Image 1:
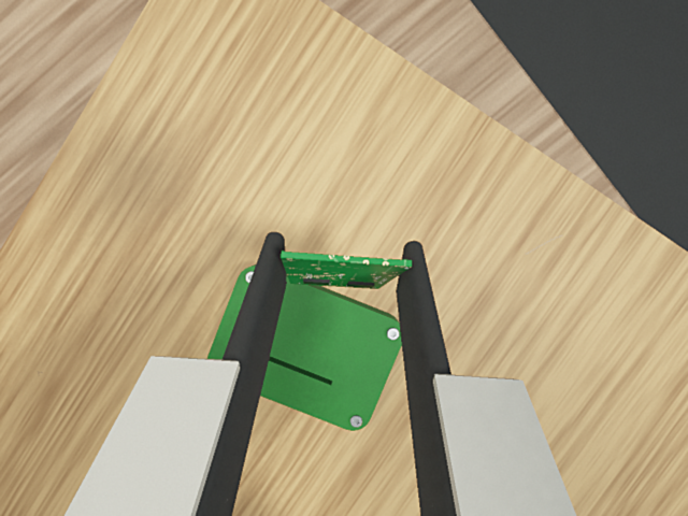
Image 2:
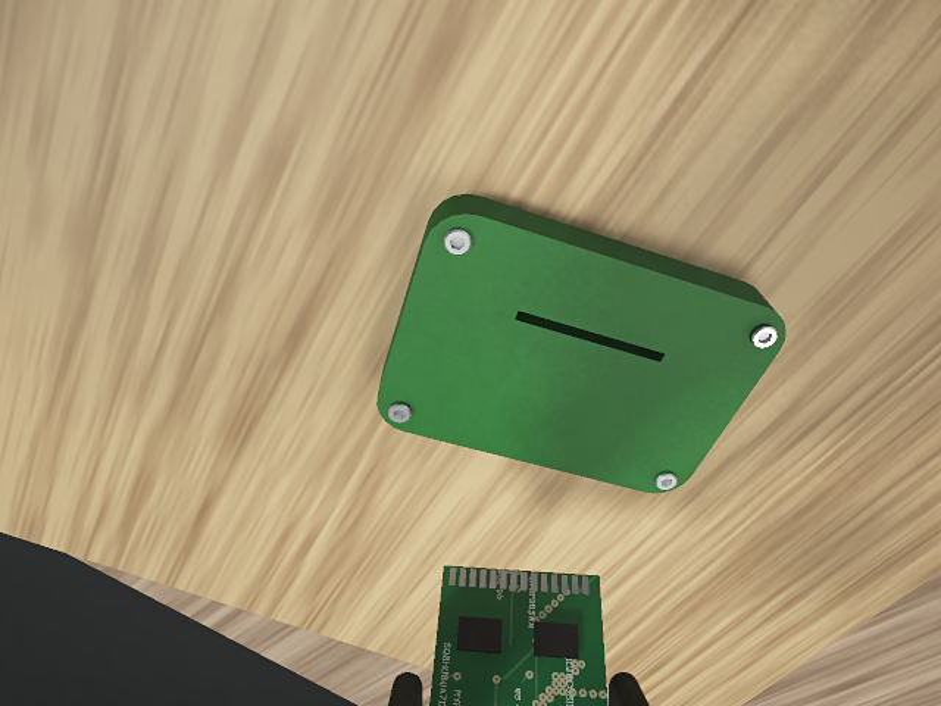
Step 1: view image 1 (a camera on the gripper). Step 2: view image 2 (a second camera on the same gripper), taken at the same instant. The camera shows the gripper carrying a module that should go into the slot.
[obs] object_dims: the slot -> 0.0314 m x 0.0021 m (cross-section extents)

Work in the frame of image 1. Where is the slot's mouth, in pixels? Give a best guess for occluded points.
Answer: (297, 369)
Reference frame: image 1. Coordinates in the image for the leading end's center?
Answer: (334, 284)
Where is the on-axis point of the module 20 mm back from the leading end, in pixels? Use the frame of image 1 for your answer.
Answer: (339, 275)
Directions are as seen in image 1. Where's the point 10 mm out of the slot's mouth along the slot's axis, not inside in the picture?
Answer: (294, 378)
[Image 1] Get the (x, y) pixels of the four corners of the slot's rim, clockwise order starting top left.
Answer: (263, 353), (333, 380), (331, 385), (261, 358)
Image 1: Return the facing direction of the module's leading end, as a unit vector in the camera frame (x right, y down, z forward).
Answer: [-0.08, 0.21, 0.97]
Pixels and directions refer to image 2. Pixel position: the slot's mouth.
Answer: (591, 337)
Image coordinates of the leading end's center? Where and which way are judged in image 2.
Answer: (520, 571)
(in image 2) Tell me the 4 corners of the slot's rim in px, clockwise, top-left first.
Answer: (518, 310), (665, 353), (660, 362), (514, 319)
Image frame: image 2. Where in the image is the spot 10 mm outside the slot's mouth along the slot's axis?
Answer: (600, 365)
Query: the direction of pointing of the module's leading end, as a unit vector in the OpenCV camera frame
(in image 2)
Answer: [0.07, -0.75, 0.66]
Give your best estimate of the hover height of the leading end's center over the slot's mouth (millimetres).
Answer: 24
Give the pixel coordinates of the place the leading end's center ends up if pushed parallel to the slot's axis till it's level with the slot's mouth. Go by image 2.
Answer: (513, 486)
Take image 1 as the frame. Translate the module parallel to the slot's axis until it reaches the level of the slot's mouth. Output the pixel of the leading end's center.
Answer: (336, 276)
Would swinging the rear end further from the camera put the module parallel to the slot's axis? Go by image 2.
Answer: no
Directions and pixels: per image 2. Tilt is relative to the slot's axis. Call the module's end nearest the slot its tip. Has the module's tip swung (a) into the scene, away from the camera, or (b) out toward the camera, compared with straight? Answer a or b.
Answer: b
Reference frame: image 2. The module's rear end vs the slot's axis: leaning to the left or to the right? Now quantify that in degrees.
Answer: 7° left
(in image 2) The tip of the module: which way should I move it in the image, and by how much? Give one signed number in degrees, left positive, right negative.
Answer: 7°
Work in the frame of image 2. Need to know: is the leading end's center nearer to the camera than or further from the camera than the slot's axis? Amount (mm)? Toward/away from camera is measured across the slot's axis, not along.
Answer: 37 mm further
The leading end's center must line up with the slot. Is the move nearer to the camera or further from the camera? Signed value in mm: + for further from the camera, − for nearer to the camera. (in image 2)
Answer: -37
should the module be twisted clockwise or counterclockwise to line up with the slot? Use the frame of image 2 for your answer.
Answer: clockwise
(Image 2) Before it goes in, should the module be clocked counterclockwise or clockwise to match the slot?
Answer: clockwise
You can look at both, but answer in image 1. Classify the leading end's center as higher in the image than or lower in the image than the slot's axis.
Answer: higher
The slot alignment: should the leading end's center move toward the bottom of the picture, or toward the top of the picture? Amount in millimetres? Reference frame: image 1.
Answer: 39 mm down
